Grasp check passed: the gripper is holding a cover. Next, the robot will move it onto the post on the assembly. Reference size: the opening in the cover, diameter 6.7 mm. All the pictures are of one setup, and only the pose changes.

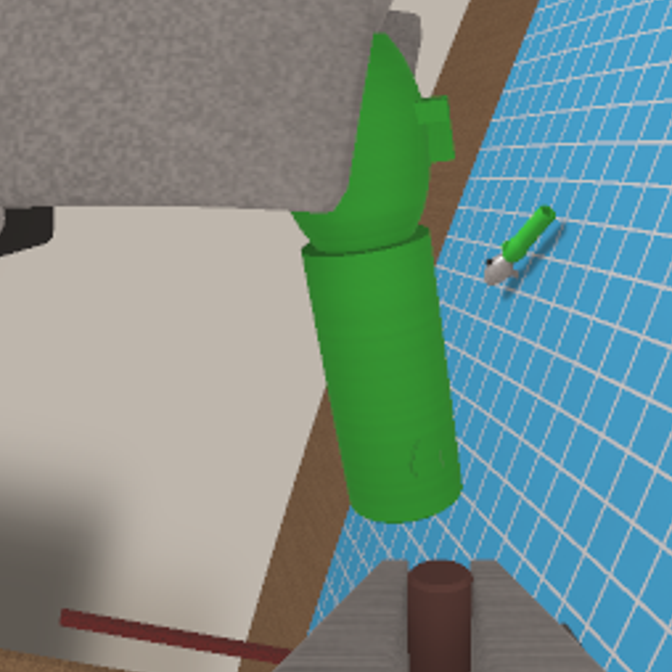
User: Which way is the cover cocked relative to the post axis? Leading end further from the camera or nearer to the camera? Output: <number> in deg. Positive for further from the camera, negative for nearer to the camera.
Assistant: 7
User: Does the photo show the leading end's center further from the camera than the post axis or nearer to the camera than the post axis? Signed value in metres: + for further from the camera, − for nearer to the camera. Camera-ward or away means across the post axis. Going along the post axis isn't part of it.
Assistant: 0.001
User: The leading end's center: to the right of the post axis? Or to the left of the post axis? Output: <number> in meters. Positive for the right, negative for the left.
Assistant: -0.003
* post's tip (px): (439, 572)
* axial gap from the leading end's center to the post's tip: 0.008 m

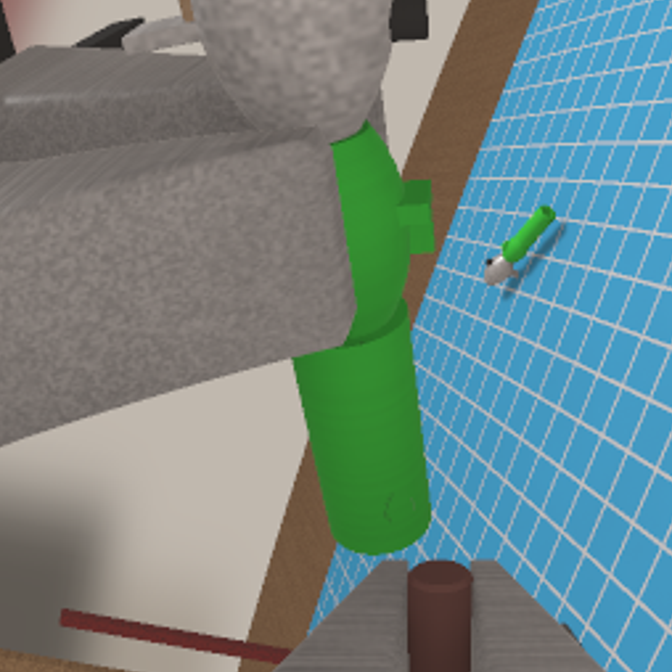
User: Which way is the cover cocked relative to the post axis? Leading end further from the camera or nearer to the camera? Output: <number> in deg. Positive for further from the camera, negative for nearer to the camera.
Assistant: 20
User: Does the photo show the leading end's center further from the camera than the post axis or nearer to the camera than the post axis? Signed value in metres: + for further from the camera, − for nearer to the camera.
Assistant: 0.007
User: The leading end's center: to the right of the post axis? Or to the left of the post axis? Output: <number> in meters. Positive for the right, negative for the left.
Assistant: -0.006
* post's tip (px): (439, 572)
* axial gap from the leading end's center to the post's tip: 0.002 m

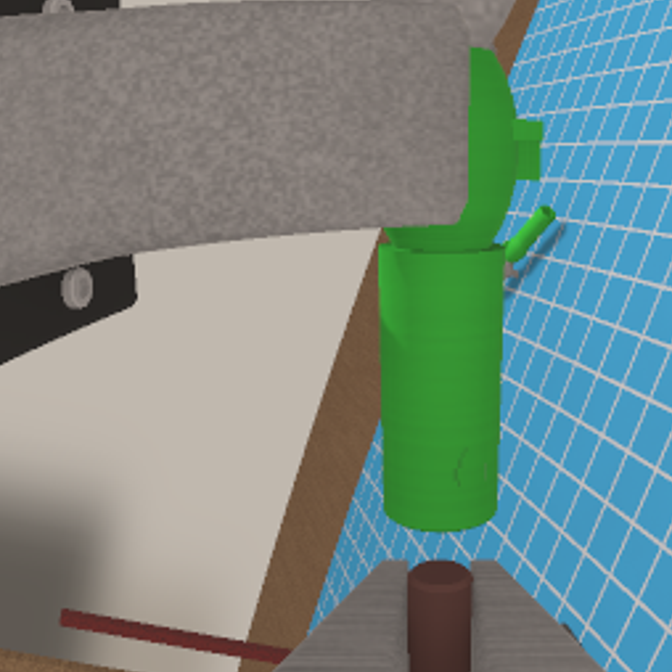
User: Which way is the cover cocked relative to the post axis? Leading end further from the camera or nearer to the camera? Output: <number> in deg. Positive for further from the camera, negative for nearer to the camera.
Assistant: 0
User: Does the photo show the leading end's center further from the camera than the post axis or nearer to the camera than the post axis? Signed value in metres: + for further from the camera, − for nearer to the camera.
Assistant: 0.000
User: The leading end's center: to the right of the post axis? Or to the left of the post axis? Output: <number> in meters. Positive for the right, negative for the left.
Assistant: 0.000
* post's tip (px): (439, 572)
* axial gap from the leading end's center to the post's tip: 0.007 m

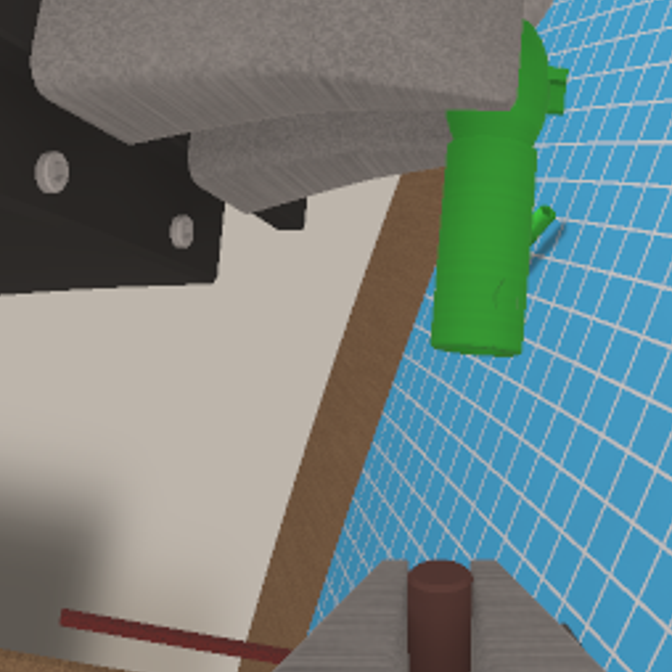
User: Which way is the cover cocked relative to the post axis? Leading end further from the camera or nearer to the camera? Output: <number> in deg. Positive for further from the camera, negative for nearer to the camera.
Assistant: -19
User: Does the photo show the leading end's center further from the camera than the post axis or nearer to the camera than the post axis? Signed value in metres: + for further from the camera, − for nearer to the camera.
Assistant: 0.024
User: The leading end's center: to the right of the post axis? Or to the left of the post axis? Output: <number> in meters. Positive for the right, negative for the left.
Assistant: 0.003
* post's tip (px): (439, 572)
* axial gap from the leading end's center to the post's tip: 0.016 m

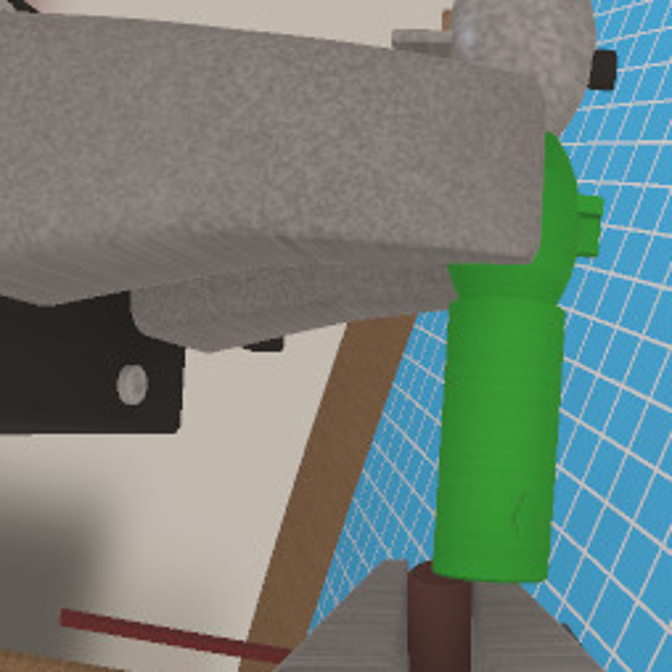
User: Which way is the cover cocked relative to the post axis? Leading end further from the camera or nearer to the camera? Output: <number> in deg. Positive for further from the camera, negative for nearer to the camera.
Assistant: -22
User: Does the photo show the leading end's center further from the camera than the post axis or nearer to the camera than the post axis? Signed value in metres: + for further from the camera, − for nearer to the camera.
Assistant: -0.004
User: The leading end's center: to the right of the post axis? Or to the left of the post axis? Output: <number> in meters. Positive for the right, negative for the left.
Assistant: 0.005
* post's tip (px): (439, 572)
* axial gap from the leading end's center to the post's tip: 0.002 m

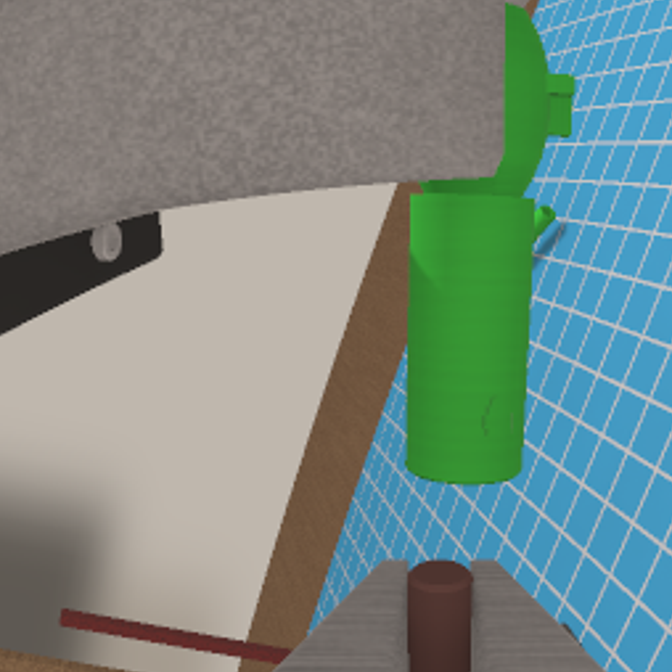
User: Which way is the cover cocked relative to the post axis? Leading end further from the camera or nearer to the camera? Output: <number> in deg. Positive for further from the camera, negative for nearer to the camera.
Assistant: -6
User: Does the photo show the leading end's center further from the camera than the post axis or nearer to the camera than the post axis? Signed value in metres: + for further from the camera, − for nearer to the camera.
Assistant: 0.000
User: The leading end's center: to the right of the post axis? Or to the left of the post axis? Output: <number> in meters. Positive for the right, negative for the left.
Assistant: 0.002
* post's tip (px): (439, 572)
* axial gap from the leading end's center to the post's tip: 0.011 m

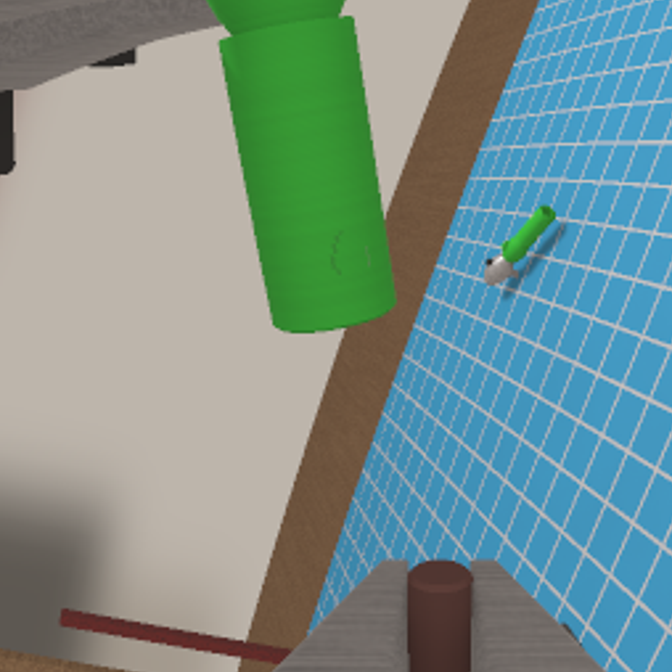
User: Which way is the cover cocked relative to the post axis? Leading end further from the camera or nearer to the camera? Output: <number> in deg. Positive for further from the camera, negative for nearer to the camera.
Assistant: 4
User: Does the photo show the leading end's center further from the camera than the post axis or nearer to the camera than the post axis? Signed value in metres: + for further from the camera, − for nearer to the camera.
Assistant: -0.001
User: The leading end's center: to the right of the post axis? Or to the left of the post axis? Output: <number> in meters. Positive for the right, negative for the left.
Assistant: -0.009
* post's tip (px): (439, 572)
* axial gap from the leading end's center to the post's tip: 0.025 m
